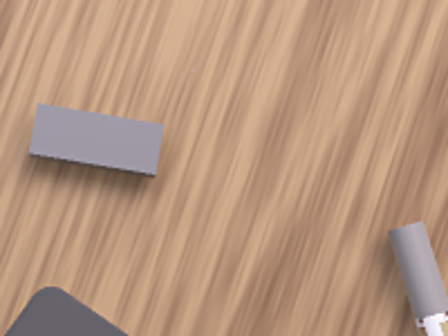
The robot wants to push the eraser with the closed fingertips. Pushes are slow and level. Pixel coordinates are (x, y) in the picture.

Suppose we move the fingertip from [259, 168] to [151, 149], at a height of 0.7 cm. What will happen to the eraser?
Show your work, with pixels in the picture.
In the picture, it goes mostly left.
The center of mass is at [96, 140].
The push's line passes through the center of mass.
Pushing left, through the center of mass, slides it with almost no turn.
Answer: It slides along with almost no turn.
